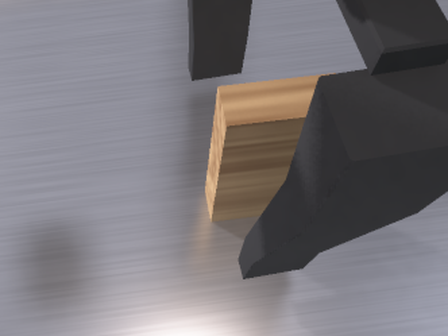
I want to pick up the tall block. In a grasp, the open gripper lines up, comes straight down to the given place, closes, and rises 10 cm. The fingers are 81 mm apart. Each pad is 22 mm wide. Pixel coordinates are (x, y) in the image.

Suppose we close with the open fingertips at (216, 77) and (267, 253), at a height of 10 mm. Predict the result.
It's held firmly, and lifts cleanly.
